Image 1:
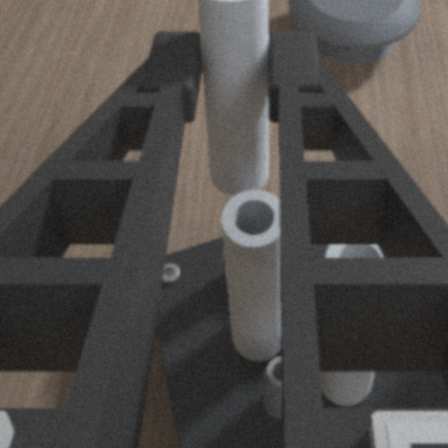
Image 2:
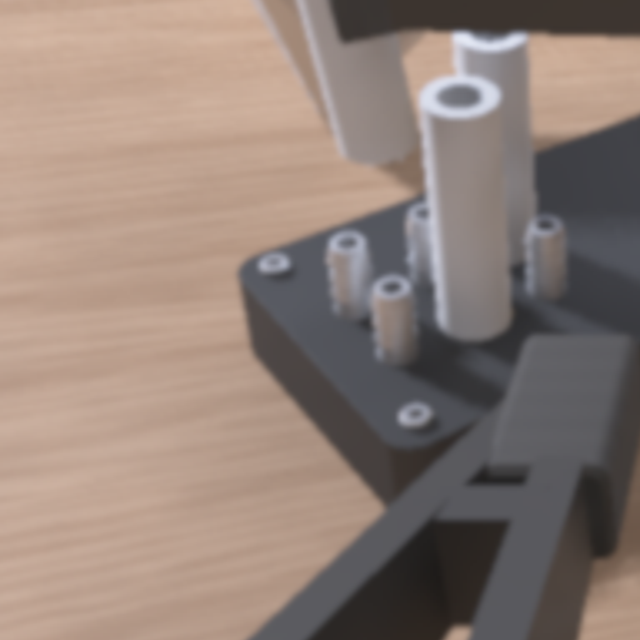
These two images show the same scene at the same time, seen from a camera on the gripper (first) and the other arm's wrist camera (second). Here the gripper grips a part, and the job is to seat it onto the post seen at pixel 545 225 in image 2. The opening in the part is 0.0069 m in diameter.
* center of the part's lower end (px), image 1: [239, 174]
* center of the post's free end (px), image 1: [281, 371]
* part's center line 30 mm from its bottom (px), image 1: [234, 43]
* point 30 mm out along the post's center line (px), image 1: [281, 284]
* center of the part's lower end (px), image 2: [380, 143]
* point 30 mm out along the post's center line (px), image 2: [540, 62]
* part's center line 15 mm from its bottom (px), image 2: [357, 51]
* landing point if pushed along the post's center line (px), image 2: [395, 281]
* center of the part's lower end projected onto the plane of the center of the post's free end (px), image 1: [243, 247]
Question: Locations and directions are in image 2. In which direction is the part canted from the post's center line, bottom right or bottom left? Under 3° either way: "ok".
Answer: right
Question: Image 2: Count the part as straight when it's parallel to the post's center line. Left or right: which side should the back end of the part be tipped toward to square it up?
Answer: Right
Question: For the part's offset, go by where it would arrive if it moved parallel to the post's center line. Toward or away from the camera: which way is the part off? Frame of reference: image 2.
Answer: Toward the camera
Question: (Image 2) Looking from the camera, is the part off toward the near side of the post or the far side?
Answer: Near side
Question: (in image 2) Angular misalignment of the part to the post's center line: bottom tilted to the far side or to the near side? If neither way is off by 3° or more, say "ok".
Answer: ok
